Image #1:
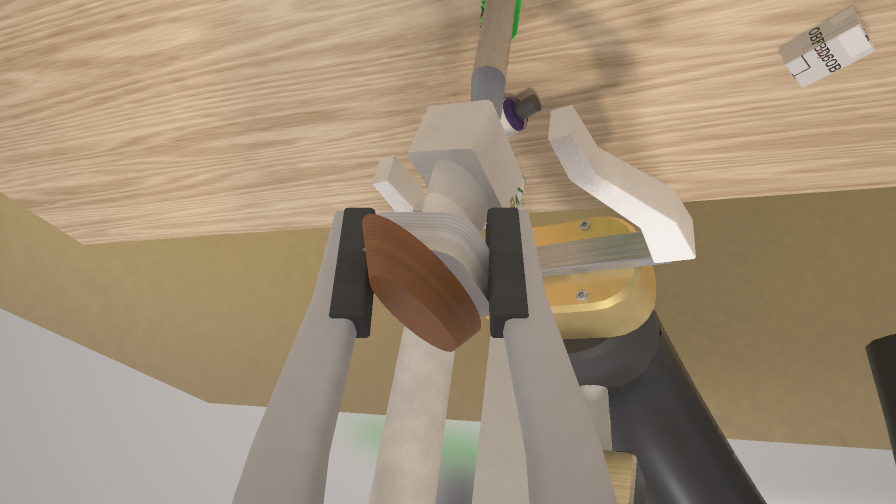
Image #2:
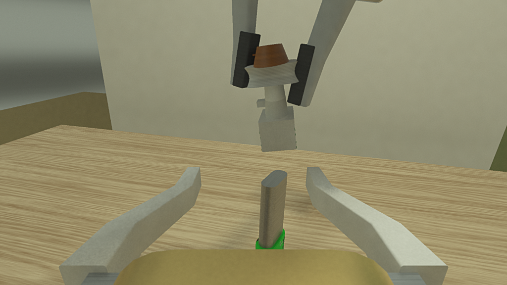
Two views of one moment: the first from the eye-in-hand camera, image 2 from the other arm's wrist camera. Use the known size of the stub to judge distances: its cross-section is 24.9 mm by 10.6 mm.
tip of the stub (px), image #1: [486, 98]
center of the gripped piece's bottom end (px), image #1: [479, 146]
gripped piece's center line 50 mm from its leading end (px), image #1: [424, 296]
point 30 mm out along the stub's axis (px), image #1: [475, 168]
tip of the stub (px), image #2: [274, 178]
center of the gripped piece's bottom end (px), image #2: [279, 140]
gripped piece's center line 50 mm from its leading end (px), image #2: [270, 56]
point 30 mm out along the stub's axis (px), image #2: [277, 134]
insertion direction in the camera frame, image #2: [-0.03, 0.93, 0.36]
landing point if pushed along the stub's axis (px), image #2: [277, 176]
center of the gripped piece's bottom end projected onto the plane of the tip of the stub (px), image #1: [488, 89]
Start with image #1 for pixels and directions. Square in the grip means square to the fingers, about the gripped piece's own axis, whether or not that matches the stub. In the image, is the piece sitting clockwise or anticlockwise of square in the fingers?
anticlockwise
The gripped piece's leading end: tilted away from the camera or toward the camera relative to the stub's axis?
toward
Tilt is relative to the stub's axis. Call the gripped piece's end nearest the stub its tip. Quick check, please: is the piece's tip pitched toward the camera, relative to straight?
Yes
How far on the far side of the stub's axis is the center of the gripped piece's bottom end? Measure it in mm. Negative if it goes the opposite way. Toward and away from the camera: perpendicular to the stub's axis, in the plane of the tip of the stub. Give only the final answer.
-3
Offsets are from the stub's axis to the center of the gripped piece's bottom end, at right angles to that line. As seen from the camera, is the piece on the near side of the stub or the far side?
near
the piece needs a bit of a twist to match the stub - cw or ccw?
cw
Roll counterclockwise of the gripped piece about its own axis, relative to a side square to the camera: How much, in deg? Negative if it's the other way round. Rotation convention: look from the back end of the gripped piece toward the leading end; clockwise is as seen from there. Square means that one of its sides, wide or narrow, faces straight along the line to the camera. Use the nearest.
34.1
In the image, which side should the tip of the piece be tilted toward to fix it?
Left
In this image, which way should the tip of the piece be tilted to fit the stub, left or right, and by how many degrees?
Left, 9.0 degrees
